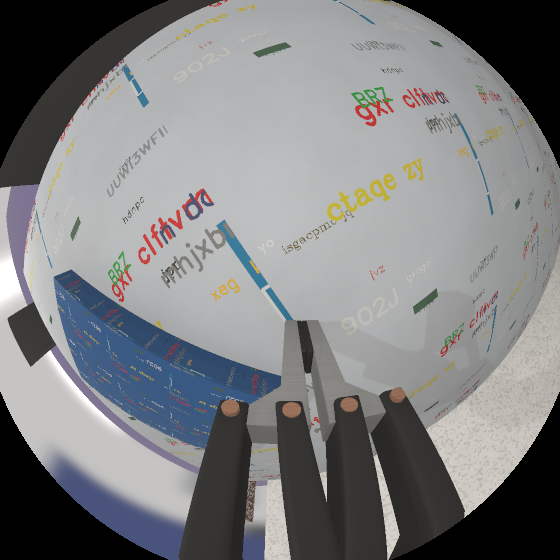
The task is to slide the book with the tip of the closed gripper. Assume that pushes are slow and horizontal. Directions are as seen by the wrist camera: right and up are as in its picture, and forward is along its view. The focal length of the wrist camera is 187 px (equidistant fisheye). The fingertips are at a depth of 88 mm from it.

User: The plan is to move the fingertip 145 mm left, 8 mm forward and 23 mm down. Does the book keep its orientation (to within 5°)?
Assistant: No.
